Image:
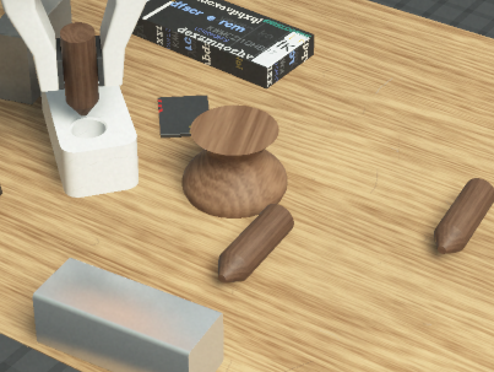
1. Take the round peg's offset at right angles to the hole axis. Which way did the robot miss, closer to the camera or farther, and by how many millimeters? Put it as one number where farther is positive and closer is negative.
+5.4 mm
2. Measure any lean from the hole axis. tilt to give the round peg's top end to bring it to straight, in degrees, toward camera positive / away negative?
-7.2°
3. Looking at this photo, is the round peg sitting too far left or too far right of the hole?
It's sitting too far left.
